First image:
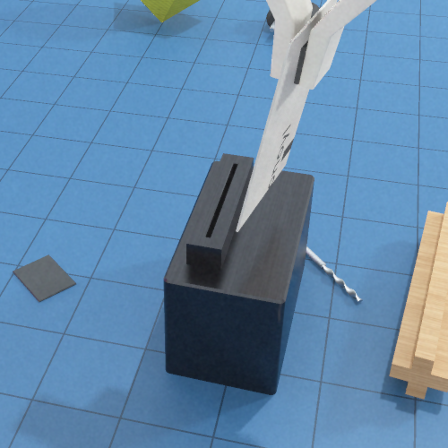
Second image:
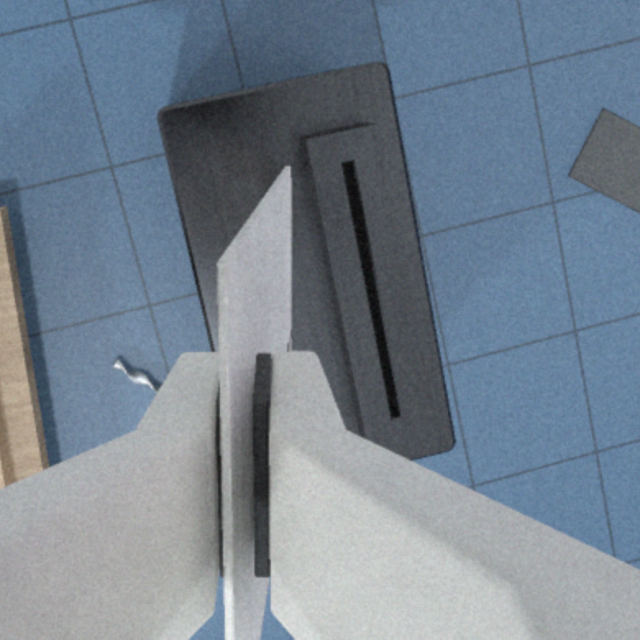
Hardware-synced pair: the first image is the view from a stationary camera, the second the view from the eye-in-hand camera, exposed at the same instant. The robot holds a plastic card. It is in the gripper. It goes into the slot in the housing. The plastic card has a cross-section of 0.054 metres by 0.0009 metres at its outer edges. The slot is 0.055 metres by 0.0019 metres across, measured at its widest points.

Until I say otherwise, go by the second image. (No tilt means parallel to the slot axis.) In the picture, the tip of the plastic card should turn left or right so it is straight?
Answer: left
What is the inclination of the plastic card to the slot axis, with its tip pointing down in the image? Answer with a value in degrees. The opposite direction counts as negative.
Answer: -1
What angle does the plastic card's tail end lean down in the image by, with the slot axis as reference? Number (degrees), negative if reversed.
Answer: 1
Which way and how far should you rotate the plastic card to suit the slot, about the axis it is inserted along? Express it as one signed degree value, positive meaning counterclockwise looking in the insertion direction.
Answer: +11°
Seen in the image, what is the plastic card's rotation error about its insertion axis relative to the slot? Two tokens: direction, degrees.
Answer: clockwise 11
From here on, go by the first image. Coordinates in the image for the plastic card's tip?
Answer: (262, 196)
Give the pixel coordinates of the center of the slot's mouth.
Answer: (222, 197)
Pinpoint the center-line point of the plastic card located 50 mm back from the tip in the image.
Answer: (291, 98)
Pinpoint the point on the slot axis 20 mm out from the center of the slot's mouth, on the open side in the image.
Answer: (223, 159)
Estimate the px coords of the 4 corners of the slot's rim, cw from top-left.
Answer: (233, 163), (237, 163), (210, 236), (205, 235)
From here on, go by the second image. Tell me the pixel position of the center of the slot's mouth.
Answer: (373, 294)
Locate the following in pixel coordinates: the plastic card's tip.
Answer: (289, 304)
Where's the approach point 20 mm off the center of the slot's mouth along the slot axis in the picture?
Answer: (395, 320)
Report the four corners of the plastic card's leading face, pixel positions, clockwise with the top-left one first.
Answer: (286, 173), (290, 173), (292, 428), (287, 428)
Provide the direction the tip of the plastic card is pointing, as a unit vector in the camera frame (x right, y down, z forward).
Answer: [0.06, -0.19, 0.98]
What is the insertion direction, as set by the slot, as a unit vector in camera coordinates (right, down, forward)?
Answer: [-0.11, -0.17, 0.98]
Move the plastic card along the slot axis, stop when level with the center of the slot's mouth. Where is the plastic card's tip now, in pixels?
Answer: (285, 296)
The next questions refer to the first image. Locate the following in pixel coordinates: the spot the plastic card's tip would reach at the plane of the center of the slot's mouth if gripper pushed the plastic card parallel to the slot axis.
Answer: (261, 209)
